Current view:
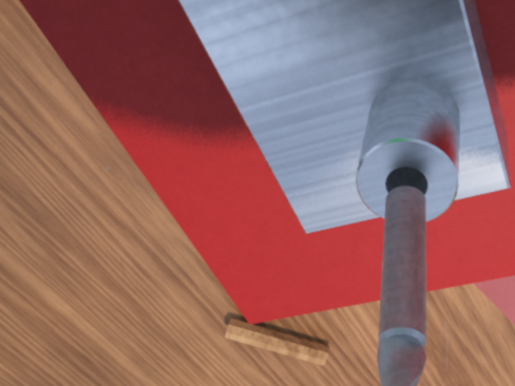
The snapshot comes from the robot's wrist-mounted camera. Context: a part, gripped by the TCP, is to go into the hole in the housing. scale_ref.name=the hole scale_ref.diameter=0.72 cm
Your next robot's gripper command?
Tilt the part's back end 4° left and 6° towards the camera, pivoting on its leading end. Then slide it straight in.
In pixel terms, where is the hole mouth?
(406, 185)
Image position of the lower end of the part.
(405, 198)
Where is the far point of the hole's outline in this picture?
(404, 202)
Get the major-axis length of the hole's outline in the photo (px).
43
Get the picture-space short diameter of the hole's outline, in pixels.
35
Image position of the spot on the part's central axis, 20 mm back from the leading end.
(403, 292)
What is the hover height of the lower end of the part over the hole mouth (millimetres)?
3.7
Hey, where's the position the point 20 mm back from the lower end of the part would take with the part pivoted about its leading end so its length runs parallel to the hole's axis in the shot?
(395, 281)
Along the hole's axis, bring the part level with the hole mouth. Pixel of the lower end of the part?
(407, 185)
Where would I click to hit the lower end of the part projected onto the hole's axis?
(405, 198)
